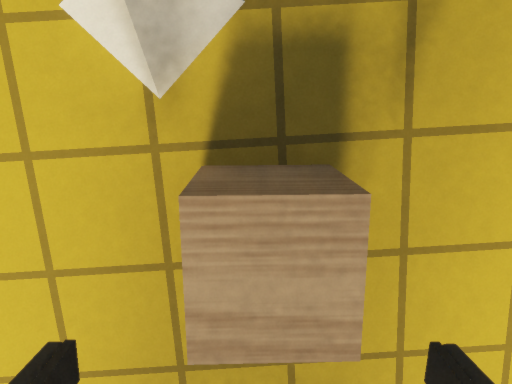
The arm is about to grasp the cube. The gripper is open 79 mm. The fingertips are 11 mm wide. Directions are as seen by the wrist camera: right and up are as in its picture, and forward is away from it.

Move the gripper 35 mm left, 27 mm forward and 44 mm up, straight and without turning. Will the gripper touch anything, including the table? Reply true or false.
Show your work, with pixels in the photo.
Path of the gripper's tip: [254, 359] to [137, 171]
Height above the table: 62 mm to 25 mm
After 25 mm, a finger hits the cube at [355, 255].
Answer: true

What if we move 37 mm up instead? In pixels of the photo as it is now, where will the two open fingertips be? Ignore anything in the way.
[78, 195] and [425, 201]

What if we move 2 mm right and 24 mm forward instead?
[124, 321] and [394, 323]

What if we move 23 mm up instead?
[78, 256] and [425, 261]

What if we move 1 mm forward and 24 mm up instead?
[81, 252] and [423, 256]
